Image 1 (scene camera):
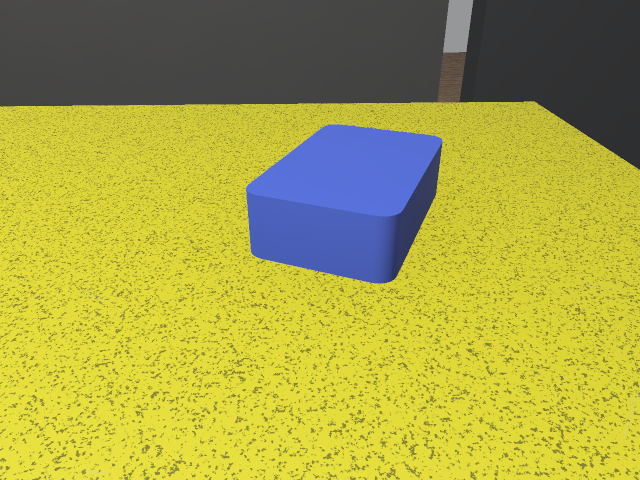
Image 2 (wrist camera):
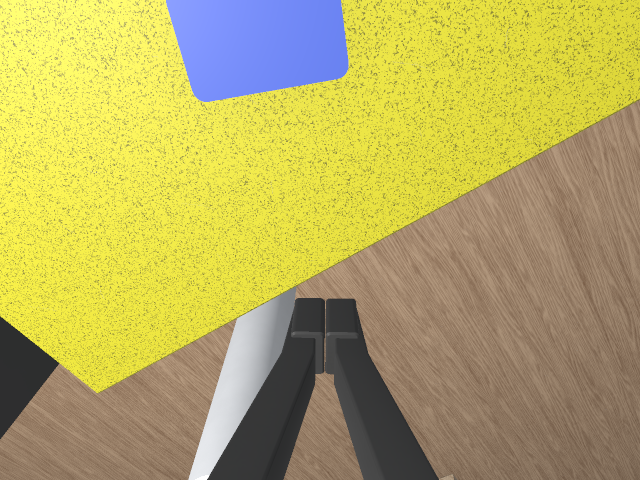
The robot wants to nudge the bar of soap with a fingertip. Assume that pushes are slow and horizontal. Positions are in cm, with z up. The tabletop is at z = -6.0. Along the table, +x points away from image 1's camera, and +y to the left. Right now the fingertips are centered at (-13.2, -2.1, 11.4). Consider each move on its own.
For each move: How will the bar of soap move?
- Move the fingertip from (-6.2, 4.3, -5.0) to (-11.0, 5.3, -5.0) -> It slides along with almost no turn.
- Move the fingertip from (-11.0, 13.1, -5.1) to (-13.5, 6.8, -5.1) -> It slides, and turns counterclockwise by about 10° (seen from above).
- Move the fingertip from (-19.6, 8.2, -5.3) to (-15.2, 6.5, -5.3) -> It slides along with almost no turn.
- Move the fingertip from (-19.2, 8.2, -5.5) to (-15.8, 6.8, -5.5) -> It slides along with almost no turn.
